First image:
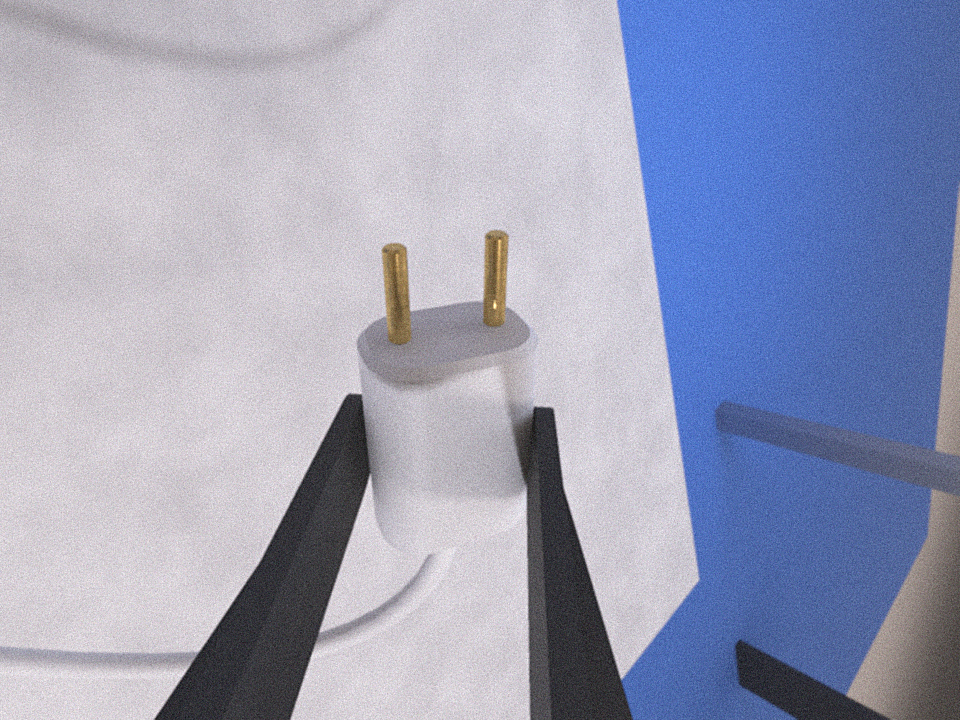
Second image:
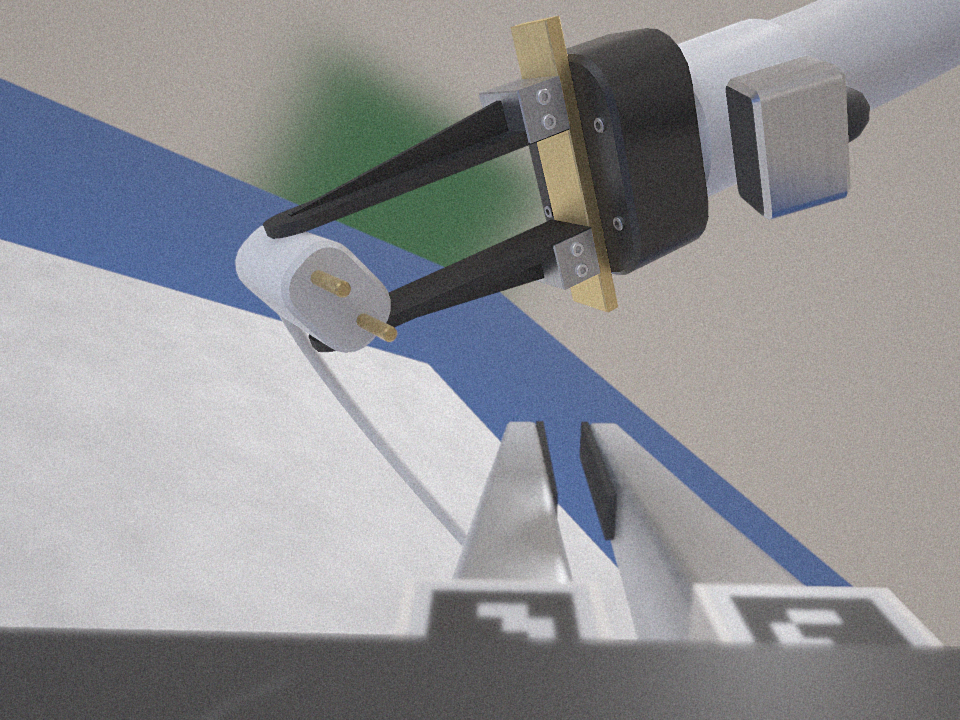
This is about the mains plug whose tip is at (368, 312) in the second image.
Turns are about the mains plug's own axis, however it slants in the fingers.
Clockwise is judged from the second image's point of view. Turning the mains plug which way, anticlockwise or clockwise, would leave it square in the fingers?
Clockwise
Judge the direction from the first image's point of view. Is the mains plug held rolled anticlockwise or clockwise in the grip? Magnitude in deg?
26 degrees anticlockwise
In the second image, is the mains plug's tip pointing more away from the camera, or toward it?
Toward
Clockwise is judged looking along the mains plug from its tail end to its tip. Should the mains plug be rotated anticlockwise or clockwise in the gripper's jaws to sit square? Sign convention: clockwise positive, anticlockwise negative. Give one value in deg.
-26
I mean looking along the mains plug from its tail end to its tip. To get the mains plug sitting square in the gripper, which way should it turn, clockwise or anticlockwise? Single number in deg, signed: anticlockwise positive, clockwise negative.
26
